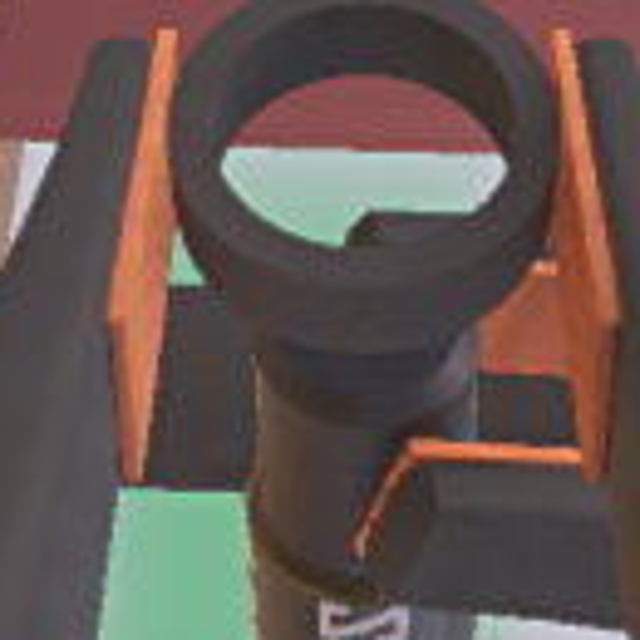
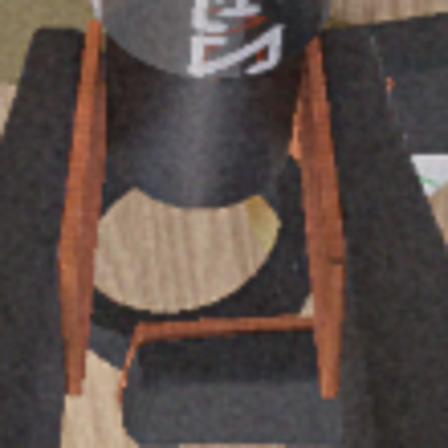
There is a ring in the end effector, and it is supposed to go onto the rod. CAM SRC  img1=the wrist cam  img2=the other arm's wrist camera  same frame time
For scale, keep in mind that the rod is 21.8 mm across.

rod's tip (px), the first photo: (366, 322)
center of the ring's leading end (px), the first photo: (363, 189)
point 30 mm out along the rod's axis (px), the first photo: (367, 84)
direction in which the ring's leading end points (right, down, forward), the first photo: [0.01, 0.66, 0.75]
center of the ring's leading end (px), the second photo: (174, 215)
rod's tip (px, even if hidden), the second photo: (197, 142)
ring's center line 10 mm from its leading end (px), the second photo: (184, 256)
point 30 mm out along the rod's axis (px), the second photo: (186, 278)
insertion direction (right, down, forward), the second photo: [0.05, -0.69, -0.73]
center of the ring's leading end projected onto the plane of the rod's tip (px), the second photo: (178, 141)
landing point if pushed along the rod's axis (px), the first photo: (363, 304)

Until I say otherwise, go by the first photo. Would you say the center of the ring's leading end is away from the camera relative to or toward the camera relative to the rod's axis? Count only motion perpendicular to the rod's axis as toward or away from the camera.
away

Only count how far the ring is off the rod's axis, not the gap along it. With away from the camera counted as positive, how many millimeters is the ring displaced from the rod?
2.2 mm

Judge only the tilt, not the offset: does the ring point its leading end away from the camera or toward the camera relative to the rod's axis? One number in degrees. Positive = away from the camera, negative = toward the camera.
10.2

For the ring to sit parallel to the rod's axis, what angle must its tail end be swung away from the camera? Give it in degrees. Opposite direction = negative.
10.2

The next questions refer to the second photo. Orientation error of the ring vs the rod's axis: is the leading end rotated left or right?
left

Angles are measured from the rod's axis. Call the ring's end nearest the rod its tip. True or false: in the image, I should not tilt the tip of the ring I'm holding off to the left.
True
